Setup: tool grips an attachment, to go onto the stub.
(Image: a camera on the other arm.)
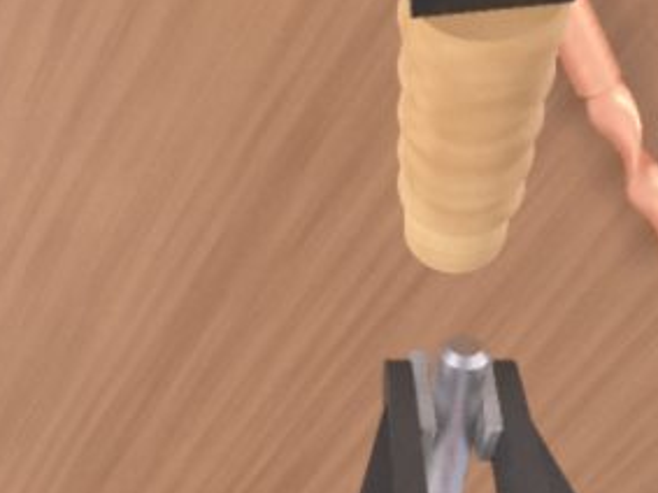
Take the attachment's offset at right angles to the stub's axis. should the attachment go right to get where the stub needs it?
yes
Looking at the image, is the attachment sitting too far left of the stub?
Yes
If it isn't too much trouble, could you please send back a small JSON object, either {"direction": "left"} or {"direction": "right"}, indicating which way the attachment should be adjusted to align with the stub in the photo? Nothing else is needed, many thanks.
{"direction": "right"}
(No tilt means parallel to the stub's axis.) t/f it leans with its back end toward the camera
true
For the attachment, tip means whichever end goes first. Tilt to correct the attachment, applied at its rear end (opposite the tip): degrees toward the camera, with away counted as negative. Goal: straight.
-28°
